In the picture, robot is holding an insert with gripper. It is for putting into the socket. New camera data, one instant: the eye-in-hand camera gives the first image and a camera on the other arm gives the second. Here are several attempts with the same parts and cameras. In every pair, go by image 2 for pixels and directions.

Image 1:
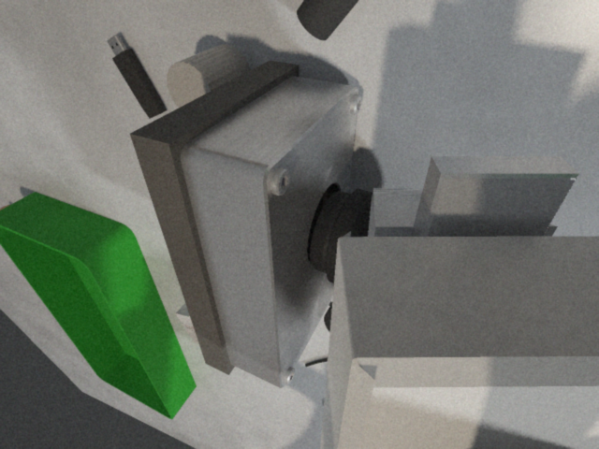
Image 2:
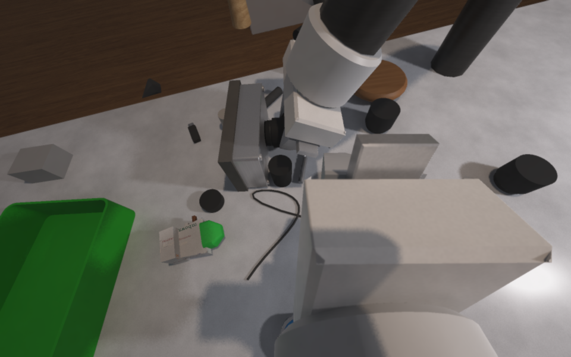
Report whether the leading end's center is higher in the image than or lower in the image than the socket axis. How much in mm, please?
0 mm

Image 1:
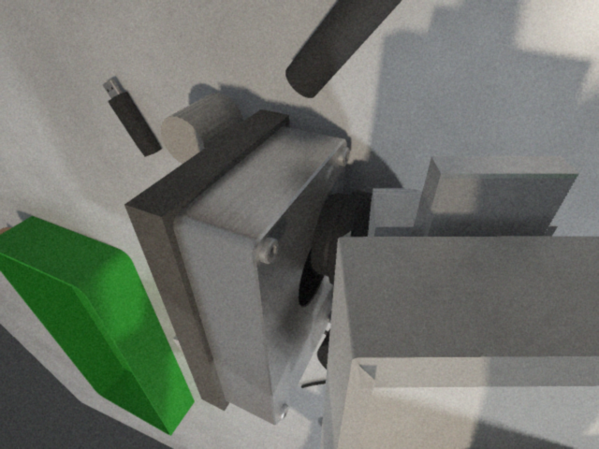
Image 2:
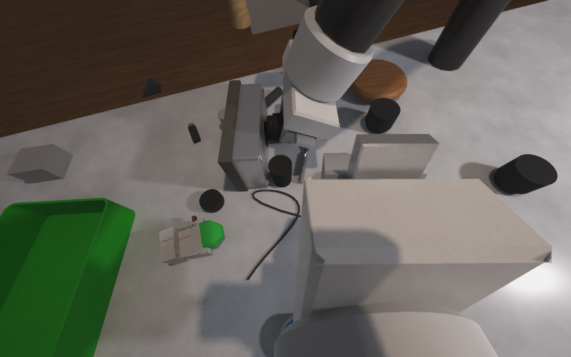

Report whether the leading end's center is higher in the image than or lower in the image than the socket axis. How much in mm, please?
higher, 7 mm
